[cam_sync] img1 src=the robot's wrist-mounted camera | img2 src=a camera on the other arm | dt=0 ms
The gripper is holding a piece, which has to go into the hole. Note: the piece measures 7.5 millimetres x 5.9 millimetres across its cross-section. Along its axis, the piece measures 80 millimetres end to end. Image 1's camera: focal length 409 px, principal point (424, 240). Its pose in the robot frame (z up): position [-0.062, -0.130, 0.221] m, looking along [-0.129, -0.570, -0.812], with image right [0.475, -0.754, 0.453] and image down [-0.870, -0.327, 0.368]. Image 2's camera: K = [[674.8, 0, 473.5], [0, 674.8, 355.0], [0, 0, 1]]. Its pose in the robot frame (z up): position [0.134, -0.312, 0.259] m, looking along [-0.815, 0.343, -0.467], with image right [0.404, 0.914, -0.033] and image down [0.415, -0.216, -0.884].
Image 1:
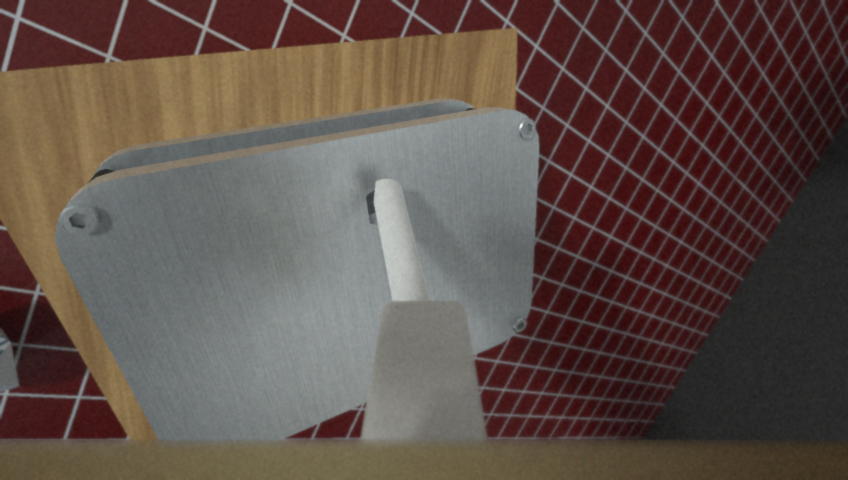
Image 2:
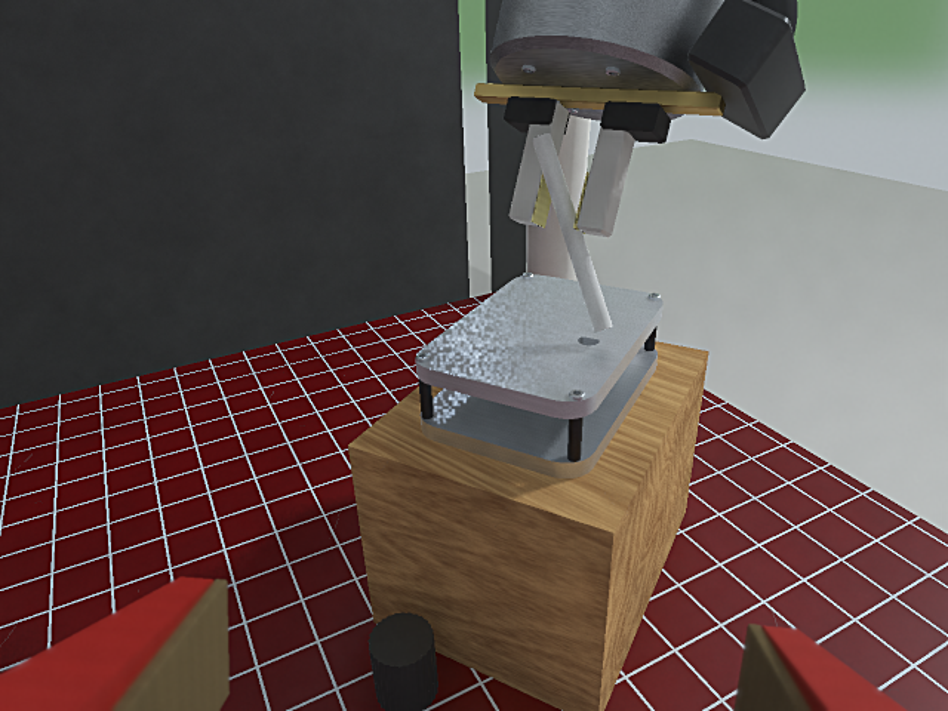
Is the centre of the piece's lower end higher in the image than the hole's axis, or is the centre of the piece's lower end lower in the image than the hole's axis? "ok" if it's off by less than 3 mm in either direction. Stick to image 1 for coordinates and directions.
Higher

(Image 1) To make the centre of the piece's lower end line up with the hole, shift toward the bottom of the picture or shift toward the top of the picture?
Down

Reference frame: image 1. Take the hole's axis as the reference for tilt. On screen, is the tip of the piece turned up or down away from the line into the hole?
up

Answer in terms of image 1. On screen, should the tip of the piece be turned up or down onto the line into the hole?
down

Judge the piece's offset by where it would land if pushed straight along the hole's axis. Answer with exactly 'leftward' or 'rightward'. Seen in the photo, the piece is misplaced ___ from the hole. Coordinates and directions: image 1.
leftward

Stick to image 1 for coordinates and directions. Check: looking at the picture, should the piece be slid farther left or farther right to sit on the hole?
Farther right

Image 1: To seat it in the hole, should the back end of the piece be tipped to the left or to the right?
right

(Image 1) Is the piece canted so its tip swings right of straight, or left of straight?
Right
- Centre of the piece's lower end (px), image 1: (384, 190)
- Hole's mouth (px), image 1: (378, 207)
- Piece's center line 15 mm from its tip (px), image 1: (396, 245)
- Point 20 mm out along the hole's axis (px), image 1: (415, 238)
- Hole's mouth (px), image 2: (588, 340)
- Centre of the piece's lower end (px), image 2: (603, 329)
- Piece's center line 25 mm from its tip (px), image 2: (584, 269)
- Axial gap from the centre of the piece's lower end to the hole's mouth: 0.006 m
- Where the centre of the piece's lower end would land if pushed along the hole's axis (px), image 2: (602, 343)
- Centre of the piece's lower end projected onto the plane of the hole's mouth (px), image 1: (374, 183)

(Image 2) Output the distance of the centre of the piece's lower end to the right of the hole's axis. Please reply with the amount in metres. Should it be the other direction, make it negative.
0.006

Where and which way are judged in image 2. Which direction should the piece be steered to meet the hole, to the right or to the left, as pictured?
It should be steered to the left.
